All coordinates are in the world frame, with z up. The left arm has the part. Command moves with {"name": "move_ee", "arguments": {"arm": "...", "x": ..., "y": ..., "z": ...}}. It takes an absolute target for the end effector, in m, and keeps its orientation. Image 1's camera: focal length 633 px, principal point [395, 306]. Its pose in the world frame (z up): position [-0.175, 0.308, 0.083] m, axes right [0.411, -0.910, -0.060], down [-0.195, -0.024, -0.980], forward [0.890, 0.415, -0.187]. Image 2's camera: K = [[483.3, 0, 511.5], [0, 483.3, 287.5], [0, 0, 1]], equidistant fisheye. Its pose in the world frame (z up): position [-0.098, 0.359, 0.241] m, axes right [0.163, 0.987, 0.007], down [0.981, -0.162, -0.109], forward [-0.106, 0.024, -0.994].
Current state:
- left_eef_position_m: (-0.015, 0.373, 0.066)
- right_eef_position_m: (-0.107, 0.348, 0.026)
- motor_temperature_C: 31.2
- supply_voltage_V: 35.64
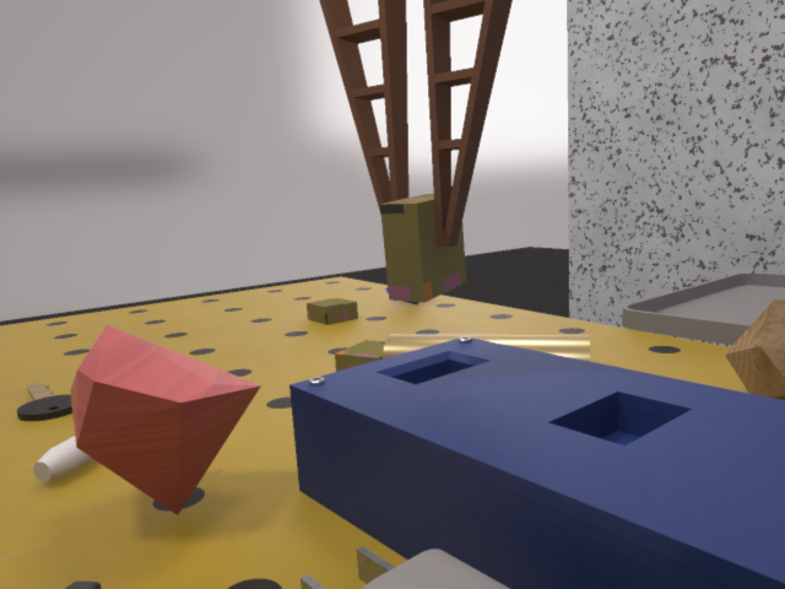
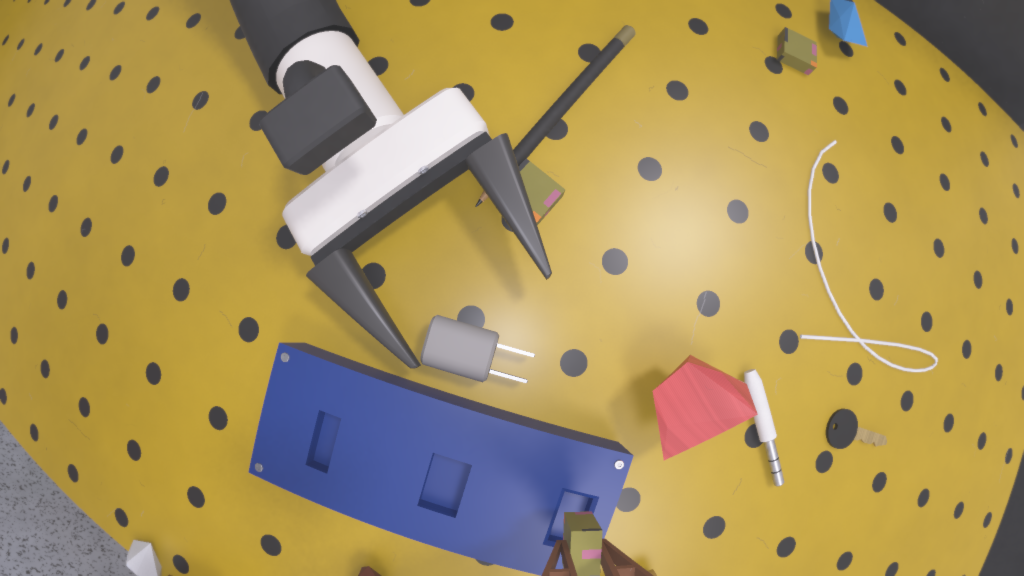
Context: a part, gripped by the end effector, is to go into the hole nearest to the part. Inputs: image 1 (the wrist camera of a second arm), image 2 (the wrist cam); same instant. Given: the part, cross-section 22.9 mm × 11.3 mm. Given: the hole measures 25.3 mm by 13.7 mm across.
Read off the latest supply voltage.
35.64 V
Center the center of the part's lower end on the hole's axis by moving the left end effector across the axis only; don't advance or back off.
{"name": "move_ee", "arguments": {"arm": "left", "x": -0.014, "y": 0.373, "z": 0.066}}
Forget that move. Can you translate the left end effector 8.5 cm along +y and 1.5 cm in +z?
{"name": "move_ee", "arguments": {"arm": "left", "x": -0.015, "y": 0.458, "z": 0.081}}
